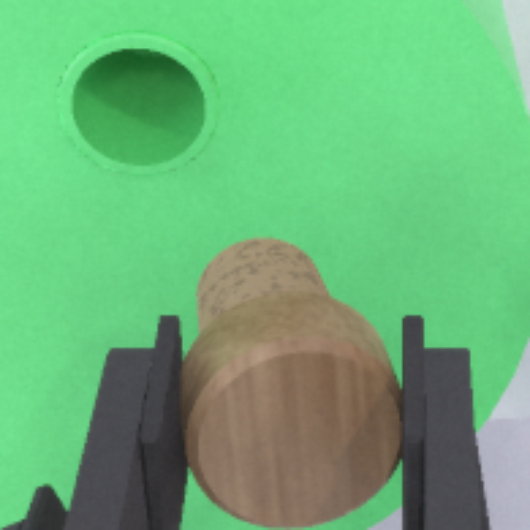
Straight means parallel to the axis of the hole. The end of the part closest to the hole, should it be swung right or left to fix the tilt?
It should be swung right.
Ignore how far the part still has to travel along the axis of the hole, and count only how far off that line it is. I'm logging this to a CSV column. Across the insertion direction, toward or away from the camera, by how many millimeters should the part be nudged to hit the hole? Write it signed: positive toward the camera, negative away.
7.1
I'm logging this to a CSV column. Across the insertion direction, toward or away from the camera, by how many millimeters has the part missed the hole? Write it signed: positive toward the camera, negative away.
-7.1
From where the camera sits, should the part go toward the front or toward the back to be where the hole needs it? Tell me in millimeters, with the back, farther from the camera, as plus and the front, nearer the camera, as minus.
-7.1 mm
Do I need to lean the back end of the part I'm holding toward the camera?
No.
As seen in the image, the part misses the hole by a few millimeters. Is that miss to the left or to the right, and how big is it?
To the right, 14.6 mm
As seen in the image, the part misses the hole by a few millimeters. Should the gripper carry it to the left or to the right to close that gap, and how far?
To the left, 14.6 mm
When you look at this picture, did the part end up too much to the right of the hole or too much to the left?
right
